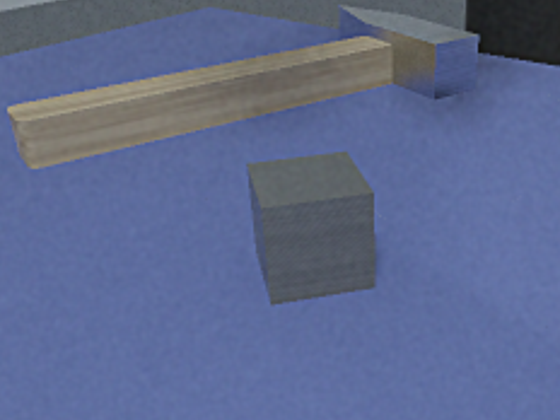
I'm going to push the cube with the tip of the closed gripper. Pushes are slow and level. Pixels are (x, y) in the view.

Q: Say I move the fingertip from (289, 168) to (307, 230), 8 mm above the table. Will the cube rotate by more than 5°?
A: No
